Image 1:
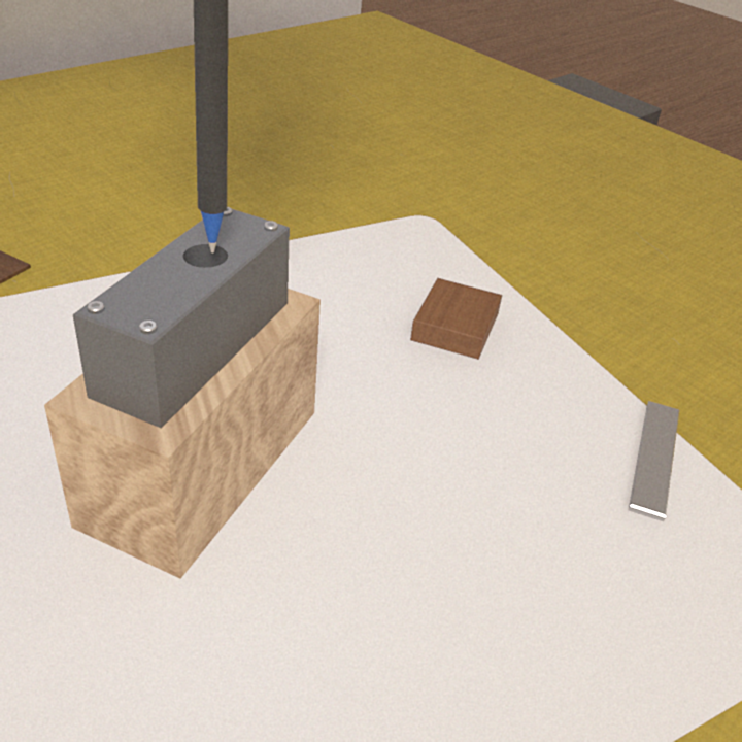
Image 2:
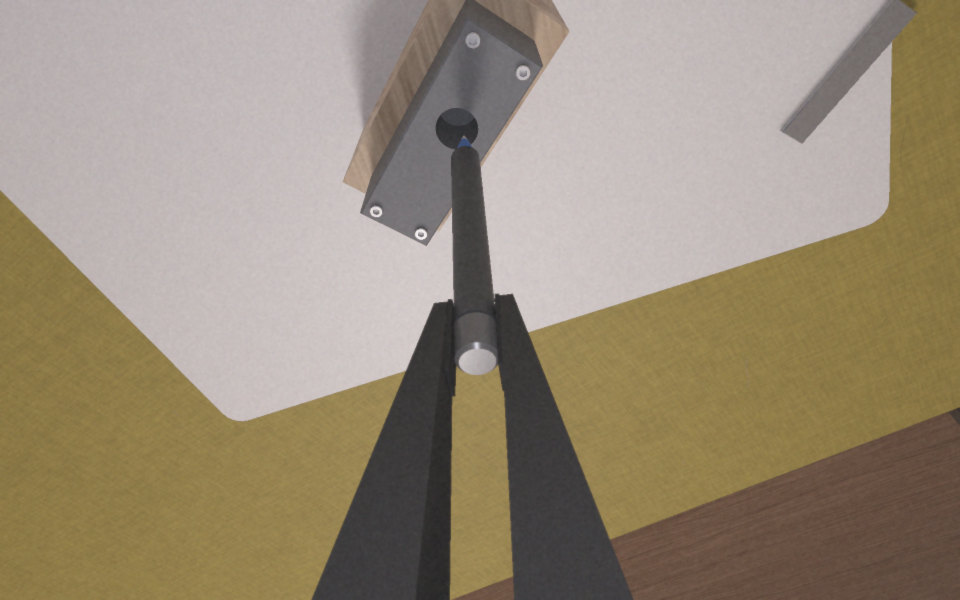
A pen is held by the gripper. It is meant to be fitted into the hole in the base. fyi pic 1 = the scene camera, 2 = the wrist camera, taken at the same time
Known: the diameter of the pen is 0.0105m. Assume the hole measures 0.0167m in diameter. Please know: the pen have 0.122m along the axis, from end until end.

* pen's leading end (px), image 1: (212, 251)
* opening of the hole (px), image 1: (205, 255)
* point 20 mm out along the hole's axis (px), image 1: (203, 208)
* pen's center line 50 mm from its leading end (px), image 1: (211, 126)
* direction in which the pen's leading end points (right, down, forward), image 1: [-0.12, 0.75, 0.65]
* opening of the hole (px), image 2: (456, 129)
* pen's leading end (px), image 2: (464, 136)
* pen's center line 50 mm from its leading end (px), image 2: (467, 201)
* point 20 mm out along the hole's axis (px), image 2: (455, 149)
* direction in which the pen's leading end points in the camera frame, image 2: [-0.05, -0.63, 0.77]
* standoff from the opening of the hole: 2.9 mm
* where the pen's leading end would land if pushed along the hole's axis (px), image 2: (464, 134)
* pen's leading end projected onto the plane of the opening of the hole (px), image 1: (212, 258)

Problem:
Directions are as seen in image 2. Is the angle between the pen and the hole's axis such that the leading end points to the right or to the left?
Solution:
left

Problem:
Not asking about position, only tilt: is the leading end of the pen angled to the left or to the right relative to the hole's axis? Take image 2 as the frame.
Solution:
left

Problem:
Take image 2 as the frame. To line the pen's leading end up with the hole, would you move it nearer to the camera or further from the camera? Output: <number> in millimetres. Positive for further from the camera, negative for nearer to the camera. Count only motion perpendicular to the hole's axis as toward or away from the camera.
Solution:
-1.9

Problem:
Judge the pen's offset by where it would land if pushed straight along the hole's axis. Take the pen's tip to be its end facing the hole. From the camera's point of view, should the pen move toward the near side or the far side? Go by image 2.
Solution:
Toward the near side.

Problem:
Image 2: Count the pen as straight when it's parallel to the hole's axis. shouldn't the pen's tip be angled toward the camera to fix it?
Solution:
no

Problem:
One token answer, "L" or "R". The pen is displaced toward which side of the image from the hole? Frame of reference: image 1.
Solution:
R

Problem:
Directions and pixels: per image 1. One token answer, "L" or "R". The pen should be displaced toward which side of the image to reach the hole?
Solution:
L

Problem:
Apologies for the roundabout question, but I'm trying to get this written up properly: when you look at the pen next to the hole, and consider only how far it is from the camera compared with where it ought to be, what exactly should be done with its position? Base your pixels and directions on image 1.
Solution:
Move it farther from the camera

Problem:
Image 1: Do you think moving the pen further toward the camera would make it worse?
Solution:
Yes
